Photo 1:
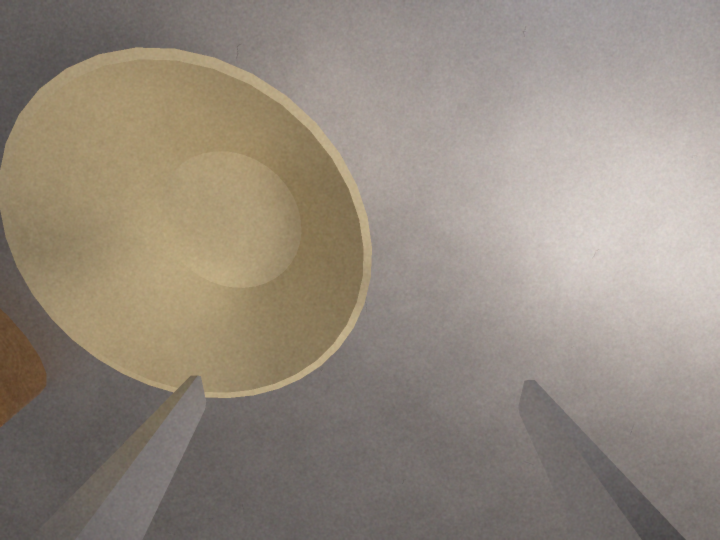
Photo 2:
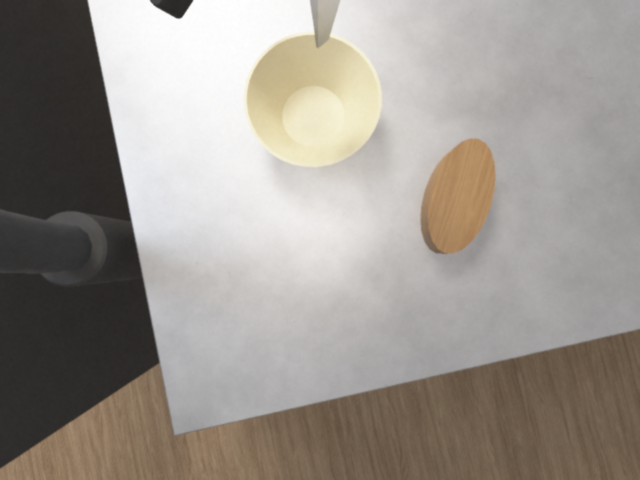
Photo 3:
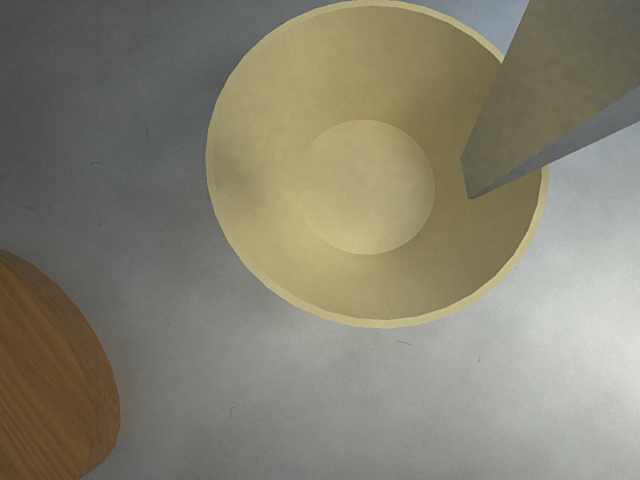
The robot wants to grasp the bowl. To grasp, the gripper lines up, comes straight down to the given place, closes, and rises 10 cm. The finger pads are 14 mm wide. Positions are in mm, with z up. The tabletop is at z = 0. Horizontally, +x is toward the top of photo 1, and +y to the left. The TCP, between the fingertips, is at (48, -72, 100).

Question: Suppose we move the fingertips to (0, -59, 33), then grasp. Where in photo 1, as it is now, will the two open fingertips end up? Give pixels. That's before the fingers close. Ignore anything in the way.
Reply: (245, 372) and (436, 375)

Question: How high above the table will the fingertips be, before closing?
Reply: 33 mm

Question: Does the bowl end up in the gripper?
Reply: No
